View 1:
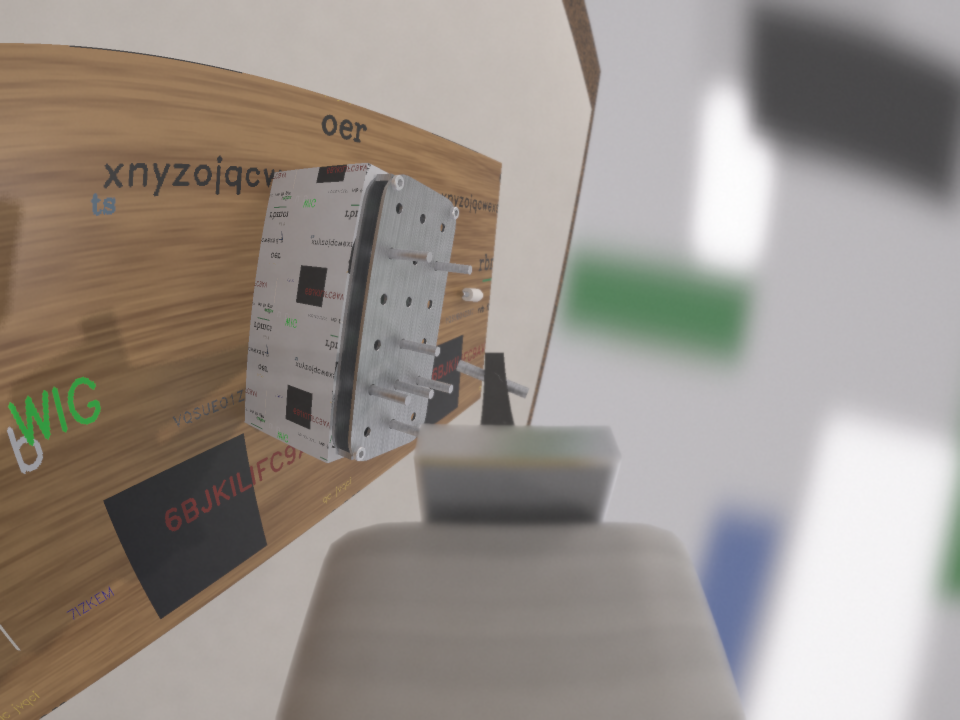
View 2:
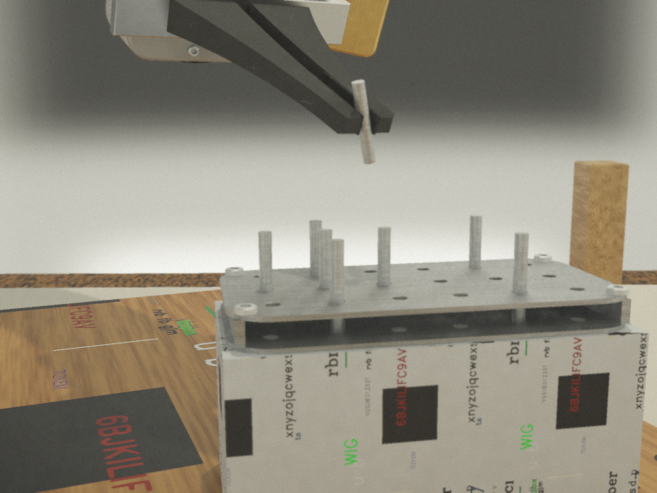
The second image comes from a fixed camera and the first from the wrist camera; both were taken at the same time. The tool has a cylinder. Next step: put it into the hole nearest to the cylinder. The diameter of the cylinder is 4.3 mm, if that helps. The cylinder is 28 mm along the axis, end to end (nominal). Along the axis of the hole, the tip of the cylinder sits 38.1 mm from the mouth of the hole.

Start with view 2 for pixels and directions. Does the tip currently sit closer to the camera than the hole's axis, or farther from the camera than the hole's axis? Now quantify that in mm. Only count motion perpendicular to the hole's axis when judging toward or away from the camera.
Closer, 0.5 mm
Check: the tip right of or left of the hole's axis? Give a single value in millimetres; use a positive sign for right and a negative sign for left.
-0.3
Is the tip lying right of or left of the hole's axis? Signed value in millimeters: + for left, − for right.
0.3
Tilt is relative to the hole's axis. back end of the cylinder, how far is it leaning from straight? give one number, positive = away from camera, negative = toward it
-16°
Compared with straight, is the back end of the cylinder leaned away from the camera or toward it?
Toward the camera
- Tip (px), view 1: (458, 365)
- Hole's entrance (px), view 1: (377, 345)
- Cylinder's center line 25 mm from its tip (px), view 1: (520, 390)
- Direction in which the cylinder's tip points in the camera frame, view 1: [-0.92, -0.38, 0.12]
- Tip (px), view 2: (369, 161)
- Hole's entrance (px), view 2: (370, 271)
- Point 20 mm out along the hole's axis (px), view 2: (370, 214)
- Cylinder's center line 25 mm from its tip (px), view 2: (359, 90)
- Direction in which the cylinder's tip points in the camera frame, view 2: [0.16, 0.89, 0.43]
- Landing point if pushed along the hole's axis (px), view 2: (369, 271)
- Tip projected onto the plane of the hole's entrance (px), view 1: (378, 346)
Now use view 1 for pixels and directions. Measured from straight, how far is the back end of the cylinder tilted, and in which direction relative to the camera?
15°, away from the camera
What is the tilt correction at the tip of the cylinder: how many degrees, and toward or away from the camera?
15° away from the camera
